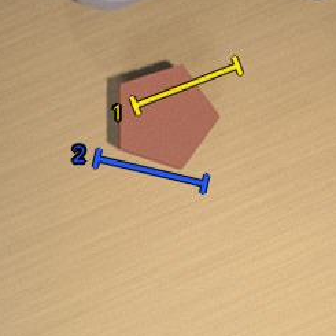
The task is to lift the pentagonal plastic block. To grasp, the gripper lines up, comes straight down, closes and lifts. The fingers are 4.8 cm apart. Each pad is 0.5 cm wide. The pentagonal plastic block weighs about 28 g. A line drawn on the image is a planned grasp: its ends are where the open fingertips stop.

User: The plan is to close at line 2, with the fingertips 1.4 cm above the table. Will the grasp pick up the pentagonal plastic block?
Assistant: No.
